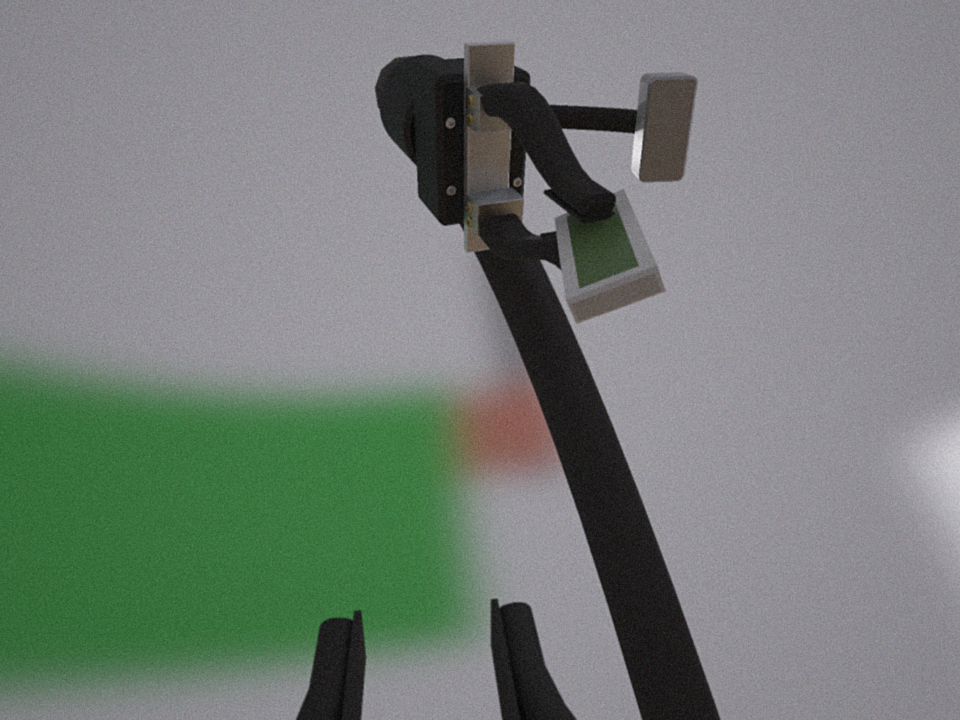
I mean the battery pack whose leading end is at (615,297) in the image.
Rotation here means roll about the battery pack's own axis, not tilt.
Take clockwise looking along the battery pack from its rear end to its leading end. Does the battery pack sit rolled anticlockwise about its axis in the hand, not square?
no

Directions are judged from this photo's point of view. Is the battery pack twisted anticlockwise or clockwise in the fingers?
anticlockwise

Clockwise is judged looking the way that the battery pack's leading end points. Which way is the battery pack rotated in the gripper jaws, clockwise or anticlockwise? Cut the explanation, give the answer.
clockwise

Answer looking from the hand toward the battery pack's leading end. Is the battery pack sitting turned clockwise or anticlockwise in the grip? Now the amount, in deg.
27° clockwise
